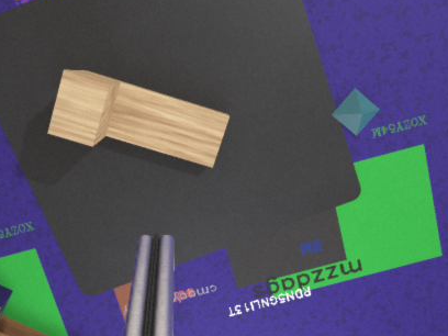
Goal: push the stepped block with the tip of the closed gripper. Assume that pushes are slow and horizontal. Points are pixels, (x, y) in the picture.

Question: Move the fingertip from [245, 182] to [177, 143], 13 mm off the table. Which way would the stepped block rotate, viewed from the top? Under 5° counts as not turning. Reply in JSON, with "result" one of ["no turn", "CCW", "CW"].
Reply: {"result": "no turn"}
